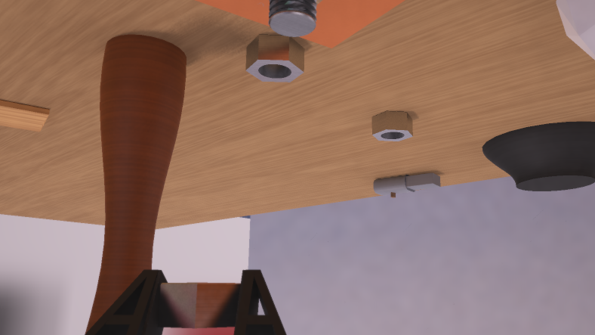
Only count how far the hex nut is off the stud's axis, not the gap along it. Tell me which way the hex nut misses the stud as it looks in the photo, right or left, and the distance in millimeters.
Left, 18.5 millimeters
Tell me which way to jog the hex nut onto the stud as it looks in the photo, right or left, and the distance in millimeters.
Right, 18.5 millimeters
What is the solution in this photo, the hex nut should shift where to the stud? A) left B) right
B
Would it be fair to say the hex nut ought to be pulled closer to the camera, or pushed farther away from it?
pulled
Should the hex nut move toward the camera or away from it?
toward
